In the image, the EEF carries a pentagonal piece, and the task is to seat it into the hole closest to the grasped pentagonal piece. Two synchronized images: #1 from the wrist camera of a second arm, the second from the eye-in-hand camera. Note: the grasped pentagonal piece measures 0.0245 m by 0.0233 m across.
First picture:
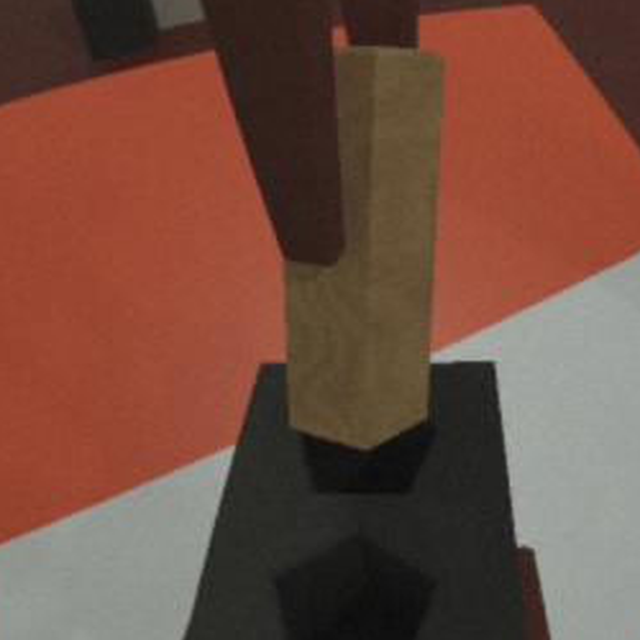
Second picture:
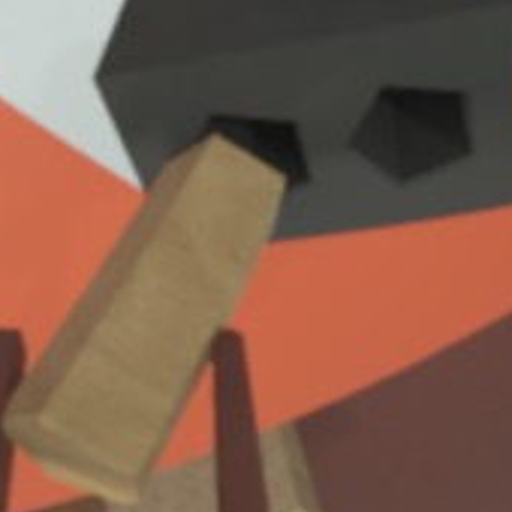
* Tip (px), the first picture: (356, 417)
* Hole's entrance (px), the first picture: (365, 444)
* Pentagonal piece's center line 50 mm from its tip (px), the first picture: (359, 137)
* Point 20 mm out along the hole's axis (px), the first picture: (355, 360)
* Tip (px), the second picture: (229, 182)
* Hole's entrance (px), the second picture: (248, 162)
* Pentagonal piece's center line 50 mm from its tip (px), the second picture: (111, 391)
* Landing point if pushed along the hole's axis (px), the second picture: (231, 171)
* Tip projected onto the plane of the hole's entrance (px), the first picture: (357, 429)

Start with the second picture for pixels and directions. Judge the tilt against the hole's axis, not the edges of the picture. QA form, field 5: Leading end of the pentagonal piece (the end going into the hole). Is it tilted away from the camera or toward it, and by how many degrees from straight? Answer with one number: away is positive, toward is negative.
-2°

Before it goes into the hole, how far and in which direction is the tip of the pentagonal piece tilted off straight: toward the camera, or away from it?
2° toward the camera

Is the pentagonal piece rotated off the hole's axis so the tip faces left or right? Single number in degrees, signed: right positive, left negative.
15

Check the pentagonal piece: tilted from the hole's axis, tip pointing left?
No

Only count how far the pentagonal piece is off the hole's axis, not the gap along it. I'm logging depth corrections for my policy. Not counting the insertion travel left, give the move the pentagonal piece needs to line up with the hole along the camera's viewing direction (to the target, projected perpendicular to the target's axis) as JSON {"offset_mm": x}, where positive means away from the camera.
{"offset_mm": -2.9}

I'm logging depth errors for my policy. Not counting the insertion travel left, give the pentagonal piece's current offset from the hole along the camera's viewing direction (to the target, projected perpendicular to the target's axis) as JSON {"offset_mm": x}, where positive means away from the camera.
{"offset_mm": 2.9}

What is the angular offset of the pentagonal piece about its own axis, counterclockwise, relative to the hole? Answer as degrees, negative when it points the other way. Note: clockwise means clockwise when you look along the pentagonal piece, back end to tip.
-22

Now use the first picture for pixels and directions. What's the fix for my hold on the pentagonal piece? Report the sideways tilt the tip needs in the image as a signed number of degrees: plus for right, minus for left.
6°

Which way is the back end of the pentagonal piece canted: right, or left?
It's canted right.
